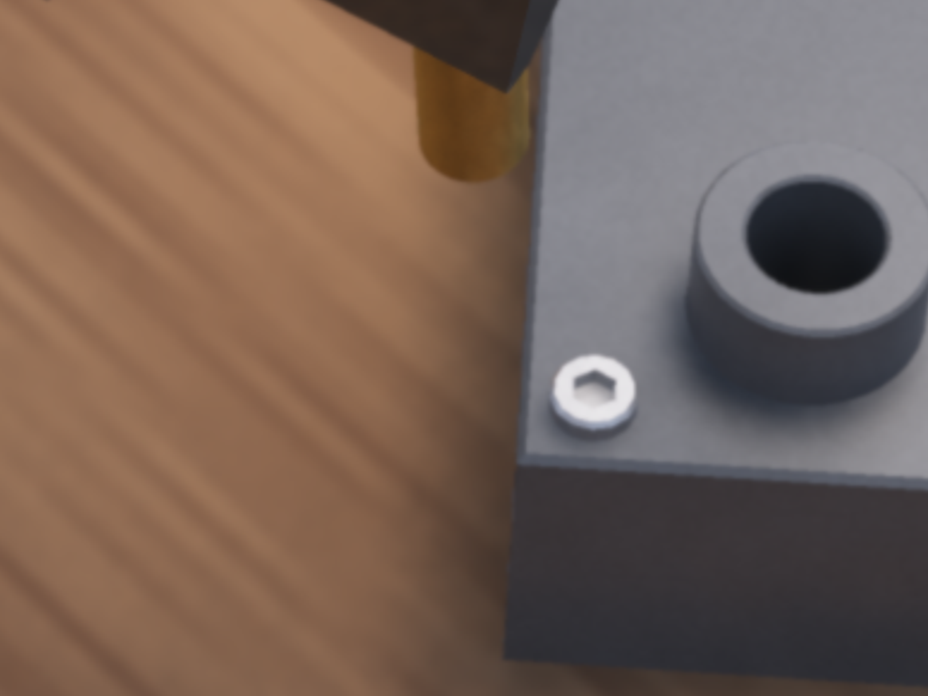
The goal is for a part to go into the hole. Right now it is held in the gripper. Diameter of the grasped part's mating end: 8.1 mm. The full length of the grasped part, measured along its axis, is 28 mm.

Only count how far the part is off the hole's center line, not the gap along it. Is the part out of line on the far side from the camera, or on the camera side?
On the camera side, 6.2 mm.
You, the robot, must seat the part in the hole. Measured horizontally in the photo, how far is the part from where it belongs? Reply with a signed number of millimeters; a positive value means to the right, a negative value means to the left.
-25.8 mm
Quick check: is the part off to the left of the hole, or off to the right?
It's off to the left.
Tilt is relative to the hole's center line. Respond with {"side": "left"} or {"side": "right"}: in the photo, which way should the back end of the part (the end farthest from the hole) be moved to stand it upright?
{"side": "right"}
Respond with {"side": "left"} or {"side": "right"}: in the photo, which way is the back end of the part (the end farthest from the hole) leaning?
{"side": "left"}
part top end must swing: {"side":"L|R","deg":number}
{"side":"R","deg":3}
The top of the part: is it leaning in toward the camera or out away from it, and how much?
In toward the camera, 5 degrees
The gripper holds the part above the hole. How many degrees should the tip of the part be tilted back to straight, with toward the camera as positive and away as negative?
+5°
